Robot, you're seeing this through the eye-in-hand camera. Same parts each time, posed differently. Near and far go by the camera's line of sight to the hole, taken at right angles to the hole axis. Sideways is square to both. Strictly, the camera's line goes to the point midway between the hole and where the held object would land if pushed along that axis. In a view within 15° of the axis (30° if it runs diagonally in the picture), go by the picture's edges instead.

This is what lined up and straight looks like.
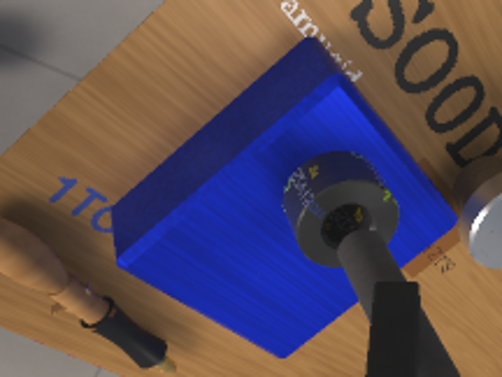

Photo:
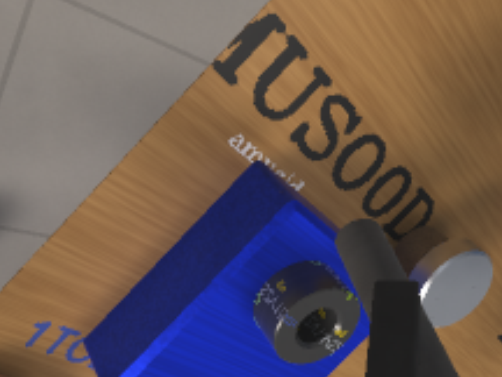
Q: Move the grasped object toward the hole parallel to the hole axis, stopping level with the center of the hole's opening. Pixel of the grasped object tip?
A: (340, 215)

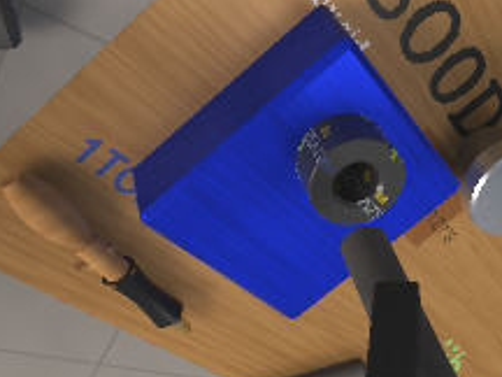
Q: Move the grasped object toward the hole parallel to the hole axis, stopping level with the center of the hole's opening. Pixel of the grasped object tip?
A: (336, 191)

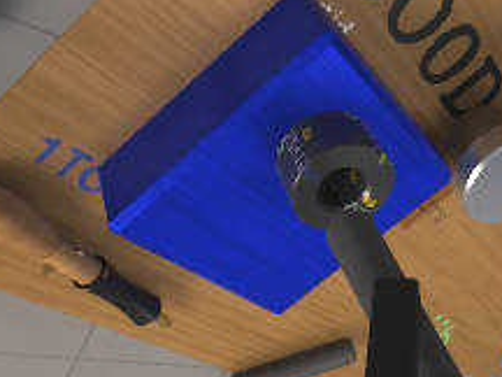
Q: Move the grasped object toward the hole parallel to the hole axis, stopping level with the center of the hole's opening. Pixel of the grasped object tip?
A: (328, 188)
